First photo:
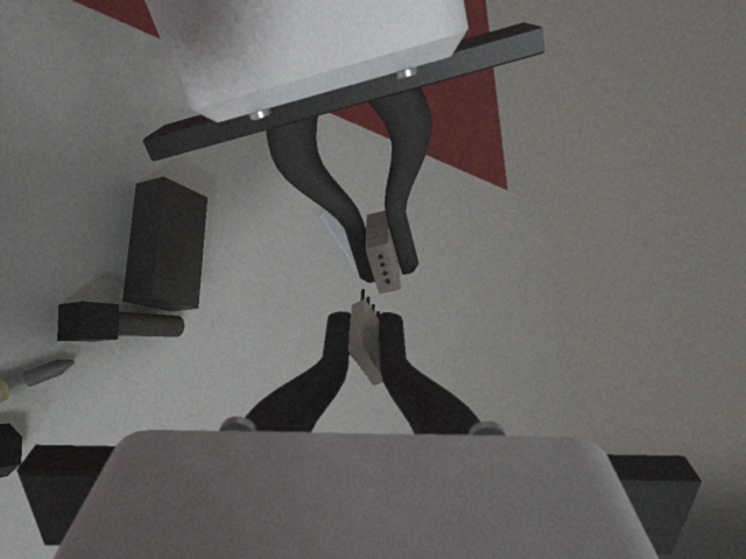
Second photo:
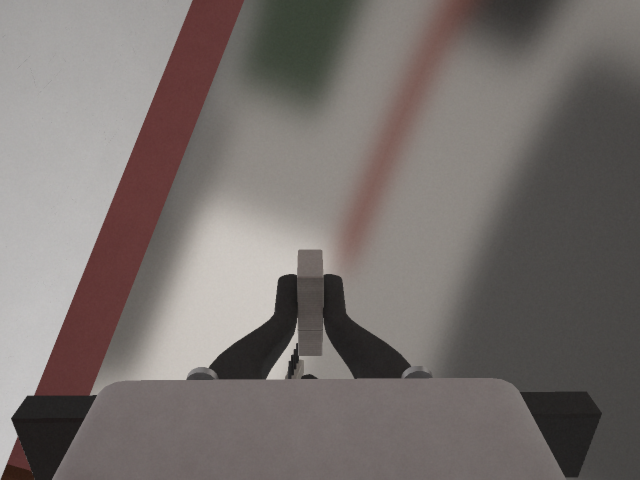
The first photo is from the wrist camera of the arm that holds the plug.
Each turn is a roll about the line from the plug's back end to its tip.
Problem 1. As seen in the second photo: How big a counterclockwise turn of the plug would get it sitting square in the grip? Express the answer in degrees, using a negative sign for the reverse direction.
31

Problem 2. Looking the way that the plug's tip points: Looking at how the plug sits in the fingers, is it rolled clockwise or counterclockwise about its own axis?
Counterclockwise

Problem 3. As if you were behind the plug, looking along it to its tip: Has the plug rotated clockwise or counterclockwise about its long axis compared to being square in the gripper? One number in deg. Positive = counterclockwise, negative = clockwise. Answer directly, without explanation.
31

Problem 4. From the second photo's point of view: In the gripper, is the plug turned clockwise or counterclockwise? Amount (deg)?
Clockwise, 31 degrees
